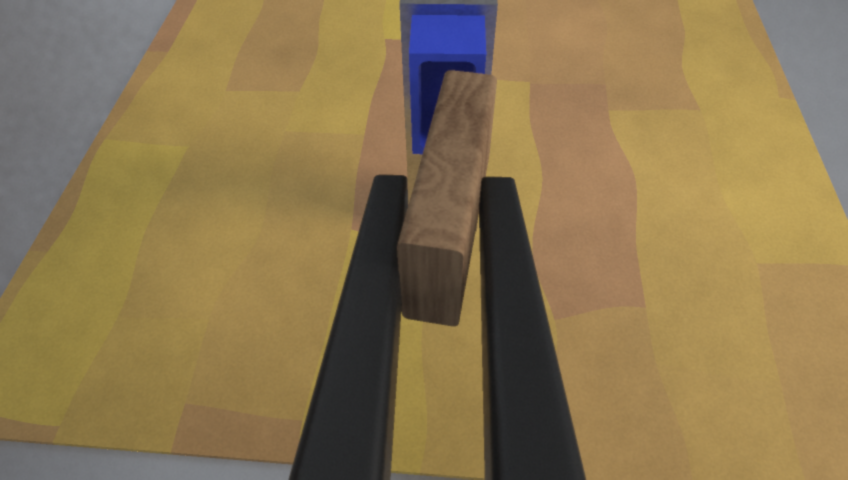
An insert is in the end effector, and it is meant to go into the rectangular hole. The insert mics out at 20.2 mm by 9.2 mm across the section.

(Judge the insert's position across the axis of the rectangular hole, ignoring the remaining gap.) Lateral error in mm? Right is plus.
4 mm
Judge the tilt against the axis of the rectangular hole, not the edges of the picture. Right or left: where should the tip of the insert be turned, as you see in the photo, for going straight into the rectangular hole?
left
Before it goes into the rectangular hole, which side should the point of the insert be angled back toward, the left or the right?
It should be angled back toward the left.
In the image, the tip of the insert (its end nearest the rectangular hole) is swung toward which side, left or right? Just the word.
right
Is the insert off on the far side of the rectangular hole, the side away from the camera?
No
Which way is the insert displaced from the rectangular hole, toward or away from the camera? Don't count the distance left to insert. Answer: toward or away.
toward
